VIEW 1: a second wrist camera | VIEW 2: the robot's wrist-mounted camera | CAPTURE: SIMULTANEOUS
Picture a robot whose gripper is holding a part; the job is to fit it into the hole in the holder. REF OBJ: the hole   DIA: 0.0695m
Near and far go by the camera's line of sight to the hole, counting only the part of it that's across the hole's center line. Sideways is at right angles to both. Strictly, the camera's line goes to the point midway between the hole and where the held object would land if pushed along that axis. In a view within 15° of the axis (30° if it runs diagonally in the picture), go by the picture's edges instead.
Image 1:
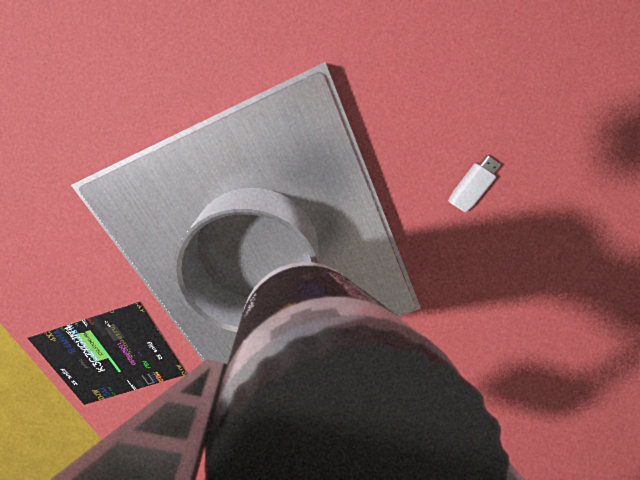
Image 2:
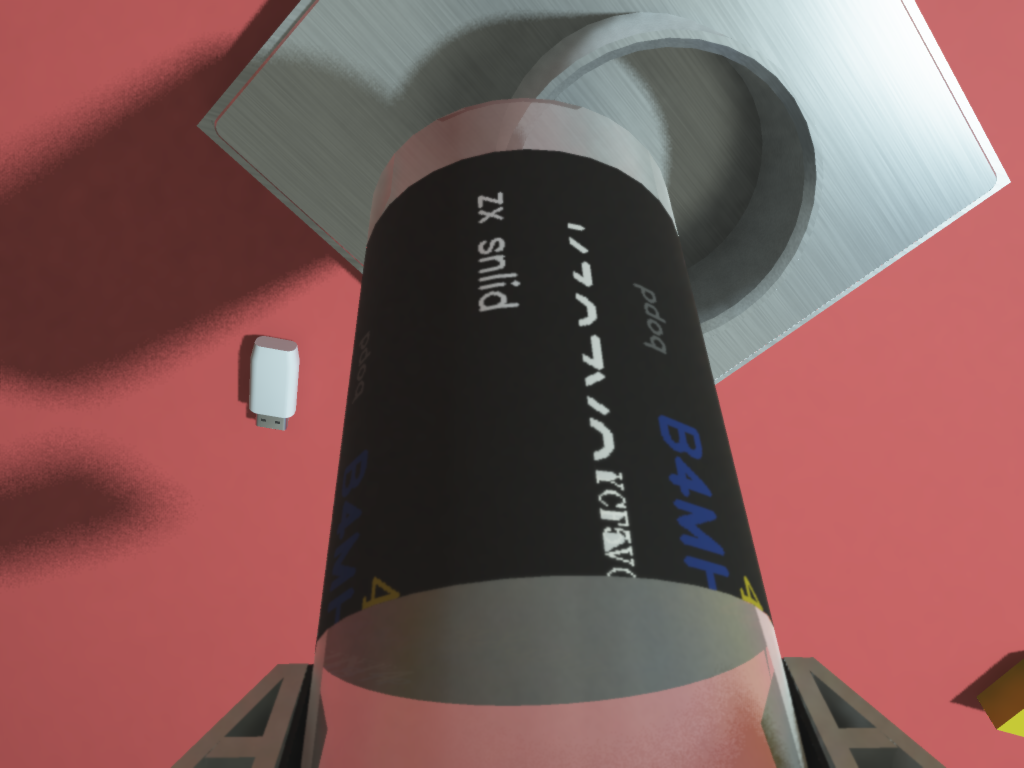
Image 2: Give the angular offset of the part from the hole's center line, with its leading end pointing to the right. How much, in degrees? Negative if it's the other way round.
7
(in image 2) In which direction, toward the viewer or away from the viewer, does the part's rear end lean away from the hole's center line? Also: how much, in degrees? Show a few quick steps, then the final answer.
If it were straight, the part would be seen about 20° from end-on
It's seen about 42° from end-on
Its rear end leans 42 - 20 = 22° away from the viewer, so its leading end points toward the viewer
So: Away, 22°
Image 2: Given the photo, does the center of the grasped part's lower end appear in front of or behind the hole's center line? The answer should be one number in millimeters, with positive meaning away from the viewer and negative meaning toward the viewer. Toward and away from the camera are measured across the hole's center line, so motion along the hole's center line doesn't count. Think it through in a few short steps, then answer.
Image 2: leading end at [519, 225], hole at [657, 210]
Image 1: leading end at [304, 321], hole at [247, 277]
Let g be the gap along the axis, d the offset away from image 2's camera, and s the offset to the right in image 2
s ≈ -29.3 mm
In image 2 it looks -12.0 mm out along the axis: 0.38 g + 0.9 d + 0.2 s = -12.0
In image 1 it looks 14.1 mm out along the axis: 0.51 g - 0.8 d + 0.3 s = 14.1
Solving: g = 20.6 mm, d = -15.5 mm
So: -15.5
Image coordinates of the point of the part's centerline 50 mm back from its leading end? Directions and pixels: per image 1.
[316, 358]
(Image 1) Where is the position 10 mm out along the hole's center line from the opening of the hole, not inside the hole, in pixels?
[244, 287]
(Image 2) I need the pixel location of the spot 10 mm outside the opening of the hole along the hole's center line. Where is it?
[665, 225]
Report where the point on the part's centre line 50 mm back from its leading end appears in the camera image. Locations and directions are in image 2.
[531, 430]
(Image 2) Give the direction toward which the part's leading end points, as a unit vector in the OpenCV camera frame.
[-0.03, -0.81, 0.58]
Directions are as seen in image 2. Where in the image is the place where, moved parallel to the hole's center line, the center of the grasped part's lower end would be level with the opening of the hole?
[517, 194]
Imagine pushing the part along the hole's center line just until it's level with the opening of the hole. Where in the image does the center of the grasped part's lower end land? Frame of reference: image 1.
[304, 299]
